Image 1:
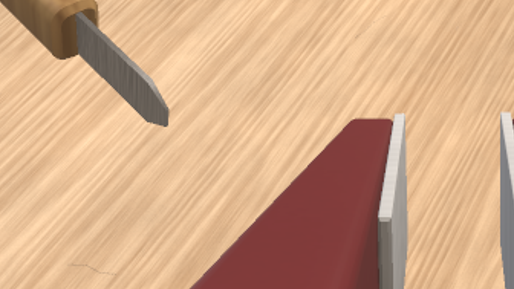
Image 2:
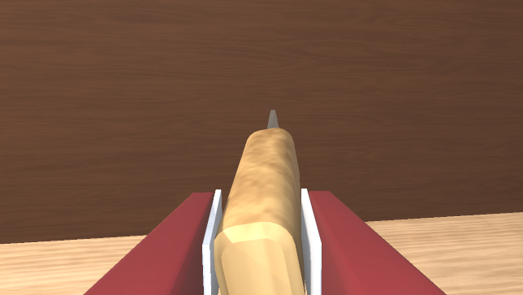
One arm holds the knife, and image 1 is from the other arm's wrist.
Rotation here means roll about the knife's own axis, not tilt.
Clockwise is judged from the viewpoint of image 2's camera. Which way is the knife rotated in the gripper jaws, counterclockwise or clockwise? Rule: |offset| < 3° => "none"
counterclockwise
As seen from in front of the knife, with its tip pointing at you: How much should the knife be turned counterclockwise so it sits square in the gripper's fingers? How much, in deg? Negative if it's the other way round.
+11
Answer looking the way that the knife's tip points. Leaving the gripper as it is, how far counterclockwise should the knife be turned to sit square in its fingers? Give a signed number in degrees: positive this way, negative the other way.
-11
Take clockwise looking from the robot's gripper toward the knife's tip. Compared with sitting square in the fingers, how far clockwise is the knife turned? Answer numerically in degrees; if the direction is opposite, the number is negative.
-11
